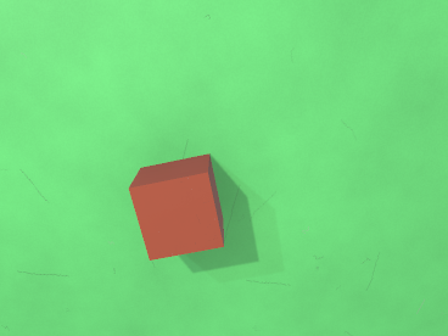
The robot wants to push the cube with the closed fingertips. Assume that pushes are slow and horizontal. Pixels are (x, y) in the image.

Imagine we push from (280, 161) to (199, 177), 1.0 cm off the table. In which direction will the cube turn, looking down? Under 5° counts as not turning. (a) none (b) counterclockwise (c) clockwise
b
